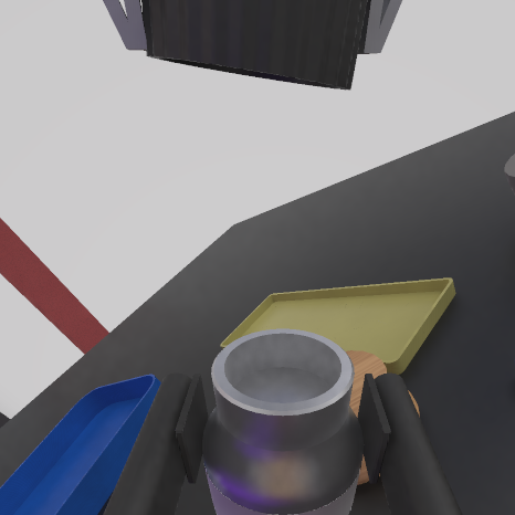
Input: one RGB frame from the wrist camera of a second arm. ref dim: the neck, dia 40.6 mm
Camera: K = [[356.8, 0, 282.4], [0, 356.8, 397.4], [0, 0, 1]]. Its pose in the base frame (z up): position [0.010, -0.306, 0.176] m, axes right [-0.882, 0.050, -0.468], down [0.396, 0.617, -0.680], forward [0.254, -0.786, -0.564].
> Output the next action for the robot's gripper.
Swing the held cap's tail end 7 degrees left, pivoting on its leading end. Move the held cap 6.0 mm right and 32.2 mm toward the camera. Then push it straight on.
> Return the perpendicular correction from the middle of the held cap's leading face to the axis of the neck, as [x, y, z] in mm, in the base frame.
[-4.1, 32.2, -4.2]
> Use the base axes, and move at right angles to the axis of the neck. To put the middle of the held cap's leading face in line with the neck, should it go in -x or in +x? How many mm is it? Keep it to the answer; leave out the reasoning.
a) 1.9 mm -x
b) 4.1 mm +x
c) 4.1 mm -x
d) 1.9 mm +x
c
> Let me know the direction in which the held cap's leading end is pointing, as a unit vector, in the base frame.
[0.57, -0.05, -0.82]
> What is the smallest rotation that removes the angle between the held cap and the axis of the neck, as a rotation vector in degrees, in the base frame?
[0, 7, -1]
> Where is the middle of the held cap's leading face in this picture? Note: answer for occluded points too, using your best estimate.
(252, 74)
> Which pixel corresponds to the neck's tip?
(282, 364)
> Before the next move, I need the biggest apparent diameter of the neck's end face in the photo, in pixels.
138
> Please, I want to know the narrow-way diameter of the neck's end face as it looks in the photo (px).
82
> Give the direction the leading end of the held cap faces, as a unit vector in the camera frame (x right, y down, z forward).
[-0.12, 0.76, 0.64]
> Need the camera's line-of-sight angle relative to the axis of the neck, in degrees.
54
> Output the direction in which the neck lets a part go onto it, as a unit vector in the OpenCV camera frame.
[0.00, 0.75, 0.66]
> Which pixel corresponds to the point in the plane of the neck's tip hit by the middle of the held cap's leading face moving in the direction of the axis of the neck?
(262, 310)
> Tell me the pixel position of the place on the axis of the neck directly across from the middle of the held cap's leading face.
(282, 70)
